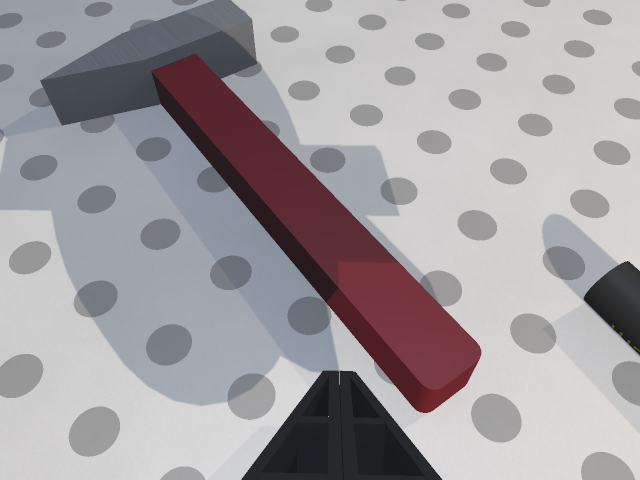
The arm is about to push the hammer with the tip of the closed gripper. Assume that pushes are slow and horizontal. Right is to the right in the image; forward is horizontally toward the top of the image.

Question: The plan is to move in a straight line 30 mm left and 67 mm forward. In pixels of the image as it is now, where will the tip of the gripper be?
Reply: (238, 186)

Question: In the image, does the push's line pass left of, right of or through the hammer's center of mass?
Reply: Through it

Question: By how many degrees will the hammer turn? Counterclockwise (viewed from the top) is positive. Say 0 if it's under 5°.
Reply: 0
